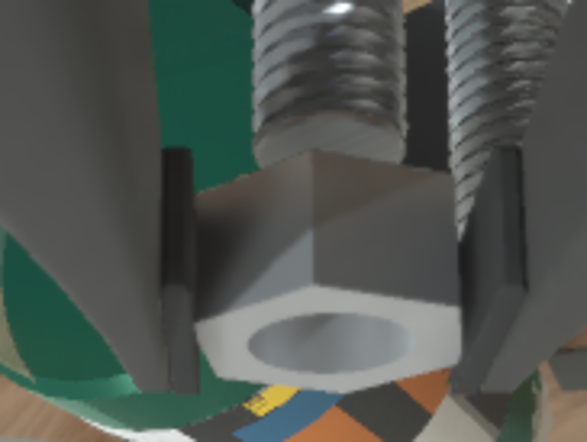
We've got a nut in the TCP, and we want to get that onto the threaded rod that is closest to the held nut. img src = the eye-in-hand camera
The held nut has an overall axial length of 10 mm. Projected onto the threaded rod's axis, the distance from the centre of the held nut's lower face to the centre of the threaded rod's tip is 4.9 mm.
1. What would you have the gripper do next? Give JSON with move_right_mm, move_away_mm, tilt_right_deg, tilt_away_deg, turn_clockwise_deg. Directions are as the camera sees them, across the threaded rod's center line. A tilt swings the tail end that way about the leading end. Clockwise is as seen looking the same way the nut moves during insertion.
{"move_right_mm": 0.2, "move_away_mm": -0.2, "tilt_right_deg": 0, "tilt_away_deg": 0, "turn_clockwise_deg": 0}
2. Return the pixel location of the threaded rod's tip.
[330, 157]
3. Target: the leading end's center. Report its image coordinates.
[328, 218]
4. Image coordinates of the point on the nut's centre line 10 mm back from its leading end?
[330, 342]
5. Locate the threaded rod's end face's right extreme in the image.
[405, 154]
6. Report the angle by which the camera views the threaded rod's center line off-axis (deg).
61°
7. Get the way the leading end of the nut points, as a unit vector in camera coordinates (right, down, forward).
[0.00, -0.98, 0.19]
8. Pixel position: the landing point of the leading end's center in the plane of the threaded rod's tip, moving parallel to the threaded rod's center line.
[328, 158]
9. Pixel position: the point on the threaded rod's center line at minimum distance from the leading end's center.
[331, 217]
